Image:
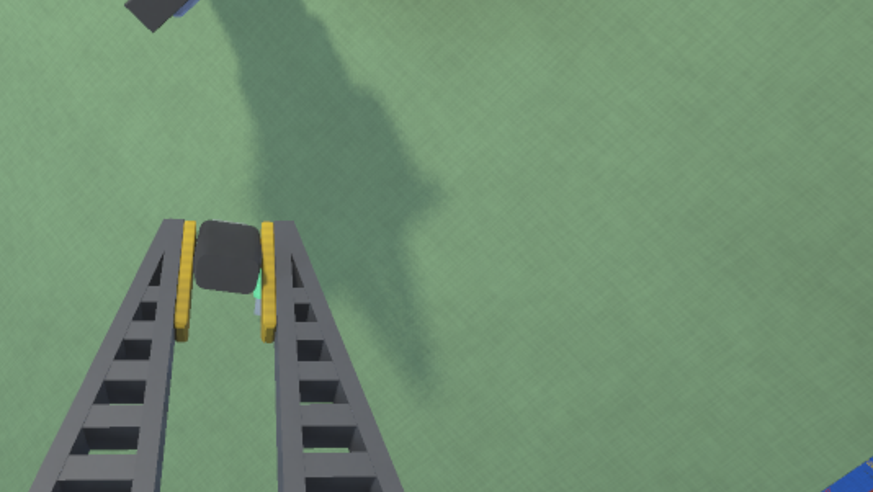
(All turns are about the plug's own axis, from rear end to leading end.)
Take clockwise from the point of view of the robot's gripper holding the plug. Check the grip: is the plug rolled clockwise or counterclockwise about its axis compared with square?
clockwise
